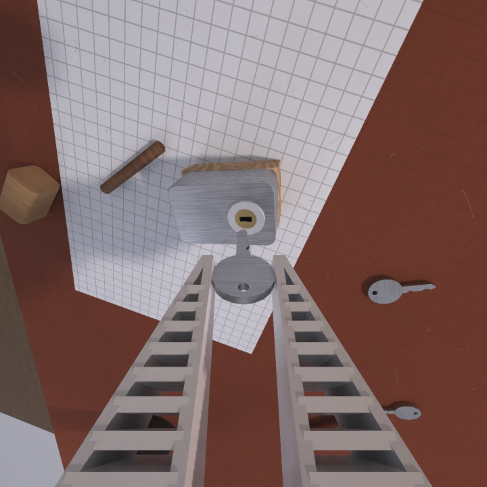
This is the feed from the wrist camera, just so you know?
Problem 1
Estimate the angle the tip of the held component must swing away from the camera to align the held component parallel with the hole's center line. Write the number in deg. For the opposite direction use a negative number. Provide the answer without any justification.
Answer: -4

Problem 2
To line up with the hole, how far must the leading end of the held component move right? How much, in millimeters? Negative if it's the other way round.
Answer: -1.1

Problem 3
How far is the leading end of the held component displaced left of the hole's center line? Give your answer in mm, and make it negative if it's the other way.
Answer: -1.1

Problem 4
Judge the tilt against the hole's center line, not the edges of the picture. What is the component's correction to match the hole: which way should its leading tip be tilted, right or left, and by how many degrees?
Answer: Right, 10 degrees

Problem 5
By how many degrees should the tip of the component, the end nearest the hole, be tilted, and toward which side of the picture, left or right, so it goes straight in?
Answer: 10° to the right

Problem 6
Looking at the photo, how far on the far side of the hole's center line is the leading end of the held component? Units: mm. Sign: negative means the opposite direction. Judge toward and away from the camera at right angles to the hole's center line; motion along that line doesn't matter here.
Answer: -0.9

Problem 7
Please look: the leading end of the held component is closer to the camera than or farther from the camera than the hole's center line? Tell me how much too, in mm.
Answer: closer, 0.9 mm

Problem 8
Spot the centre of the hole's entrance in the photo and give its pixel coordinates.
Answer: (245, 219)

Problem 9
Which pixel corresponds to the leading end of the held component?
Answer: (243, 231)

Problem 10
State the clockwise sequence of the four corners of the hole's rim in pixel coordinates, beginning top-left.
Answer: (239, 216), (251, 216), (252, 221), (239, 221)

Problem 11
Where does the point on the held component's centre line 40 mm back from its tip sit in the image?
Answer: (243, 289)

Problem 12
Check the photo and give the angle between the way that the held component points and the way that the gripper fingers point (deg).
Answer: 18°

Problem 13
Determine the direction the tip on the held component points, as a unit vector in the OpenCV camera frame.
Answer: [0.00, -0.57, 0.82]

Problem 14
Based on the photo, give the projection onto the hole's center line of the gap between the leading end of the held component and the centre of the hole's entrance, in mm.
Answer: 13.7 mm

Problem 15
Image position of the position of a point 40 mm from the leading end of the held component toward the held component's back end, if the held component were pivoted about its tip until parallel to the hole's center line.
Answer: (223, 288)

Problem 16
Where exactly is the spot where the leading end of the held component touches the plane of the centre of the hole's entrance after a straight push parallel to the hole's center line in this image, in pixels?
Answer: (248, 218)
